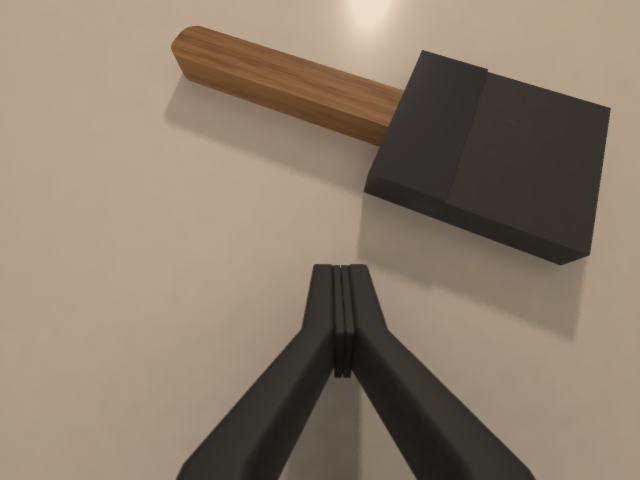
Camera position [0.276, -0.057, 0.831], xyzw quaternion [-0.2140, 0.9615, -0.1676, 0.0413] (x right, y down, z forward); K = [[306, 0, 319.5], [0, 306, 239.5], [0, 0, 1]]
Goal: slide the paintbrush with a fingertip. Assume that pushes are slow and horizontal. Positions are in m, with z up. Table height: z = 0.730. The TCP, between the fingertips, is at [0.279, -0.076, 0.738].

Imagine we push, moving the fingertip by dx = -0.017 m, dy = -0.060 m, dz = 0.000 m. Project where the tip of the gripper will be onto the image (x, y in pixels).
[451, 154]

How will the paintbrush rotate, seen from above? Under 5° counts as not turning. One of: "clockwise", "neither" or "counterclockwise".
counterclockwise
